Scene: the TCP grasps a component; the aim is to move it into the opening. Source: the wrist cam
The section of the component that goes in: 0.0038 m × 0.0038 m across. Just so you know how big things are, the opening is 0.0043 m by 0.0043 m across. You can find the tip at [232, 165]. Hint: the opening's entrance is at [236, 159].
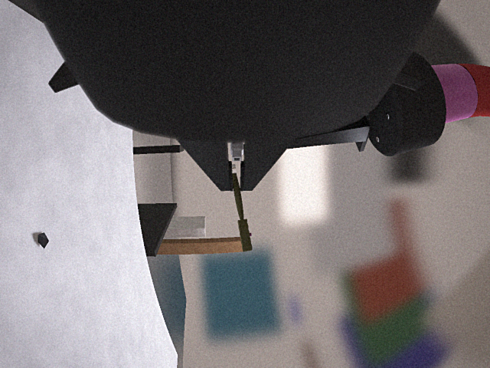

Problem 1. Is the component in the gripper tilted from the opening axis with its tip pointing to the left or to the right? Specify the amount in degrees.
Left, 8 degrees
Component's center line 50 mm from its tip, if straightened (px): [233, 228]
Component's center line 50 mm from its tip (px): [243, 226]
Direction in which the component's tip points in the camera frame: [-0.17, -0.91, 0.38]
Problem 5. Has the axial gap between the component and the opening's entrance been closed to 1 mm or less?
No
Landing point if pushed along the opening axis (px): [232, 159]
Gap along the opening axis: 5 mm
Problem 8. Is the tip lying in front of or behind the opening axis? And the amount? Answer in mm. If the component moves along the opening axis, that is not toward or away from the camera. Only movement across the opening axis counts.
Behind, 1 mm
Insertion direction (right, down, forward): [-0.03, -0.93, 0.36]
